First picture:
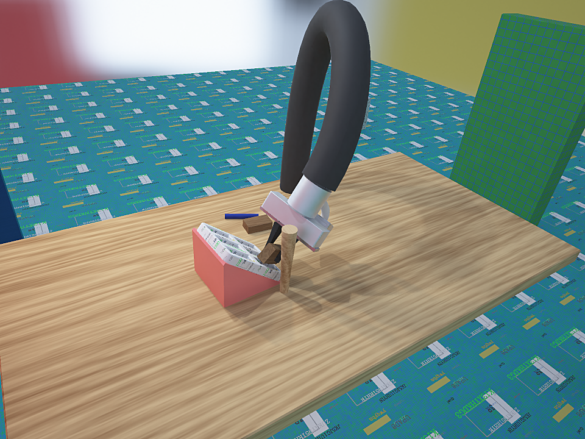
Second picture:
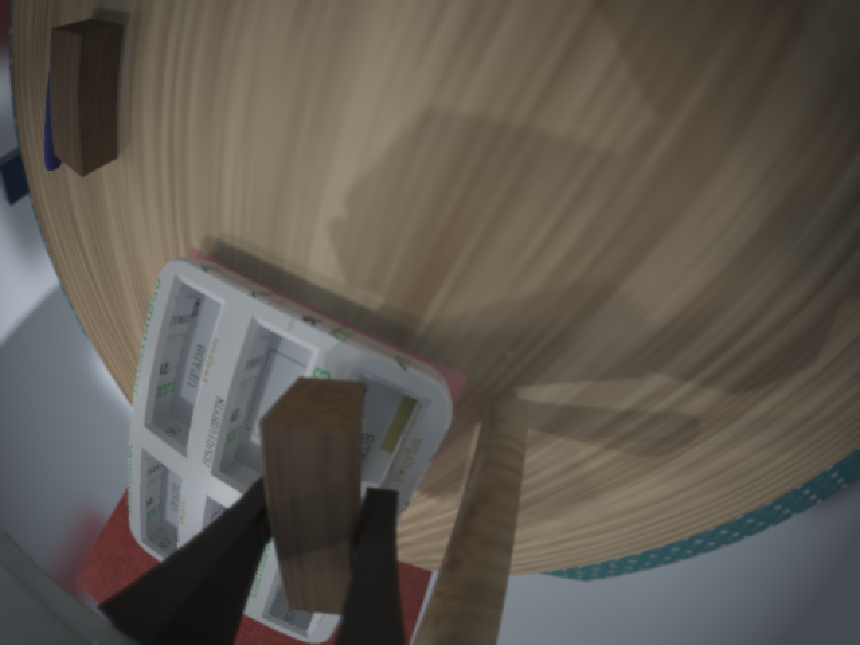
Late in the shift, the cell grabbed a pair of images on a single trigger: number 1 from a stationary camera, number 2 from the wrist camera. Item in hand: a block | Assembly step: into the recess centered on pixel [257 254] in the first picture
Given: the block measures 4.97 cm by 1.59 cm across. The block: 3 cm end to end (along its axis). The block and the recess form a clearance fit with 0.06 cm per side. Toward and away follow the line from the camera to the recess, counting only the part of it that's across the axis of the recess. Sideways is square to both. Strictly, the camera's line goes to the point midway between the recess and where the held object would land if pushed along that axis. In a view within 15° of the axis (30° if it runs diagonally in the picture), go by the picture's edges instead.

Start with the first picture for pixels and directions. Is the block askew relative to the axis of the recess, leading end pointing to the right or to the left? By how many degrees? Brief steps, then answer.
Leading end at [266, 260]
20 mm back along its center line: [274, 251]
If it were straight, that would be at [273, 250]
The difference has a component of 1.3 px to the right
At about 0.63 px/mm, that's 1.3 / 0.63 = 2.1 mm
Its tail end leans asin(2.1 / 20) = 6° that way, so its leading end points to the left
=> left, 6°
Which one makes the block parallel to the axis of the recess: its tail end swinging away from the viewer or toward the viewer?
away
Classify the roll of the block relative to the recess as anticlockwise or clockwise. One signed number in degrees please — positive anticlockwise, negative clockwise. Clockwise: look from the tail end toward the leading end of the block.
+19
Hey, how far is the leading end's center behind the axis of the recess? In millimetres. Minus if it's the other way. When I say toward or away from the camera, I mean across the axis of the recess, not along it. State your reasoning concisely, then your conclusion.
The first picture: leading end at [266, 260], recess at [257, 254]
The second picture: leading end at [331, 467], recess at [255, 420]
Let g be the gap along the axis, d the offset away from the first picture's camera, and s the offset to the right in the first picture
s ≈ 18.8 mm
In the first picture it looks -0.3 mm out along the axis: 0.98 g + 0.2 d = -0.3
In the second picture it looks 21.6 mm across the axis (down is positive): -0.95 d + 0.31 s = 21.6
Solving: g = 3.1 mm, d = -16.6 mm
=> -16.6
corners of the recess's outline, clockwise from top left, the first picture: [244, 247], [263, 255], [269, 260], [249, 252]
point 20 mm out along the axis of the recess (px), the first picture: [264, 244]
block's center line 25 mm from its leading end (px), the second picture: [315, 527]
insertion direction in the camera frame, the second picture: [0.01, -0.08, 1.00]
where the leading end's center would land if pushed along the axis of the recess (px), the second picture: [334, 462]
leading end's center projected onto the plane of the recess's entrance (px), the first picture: [265, 262]
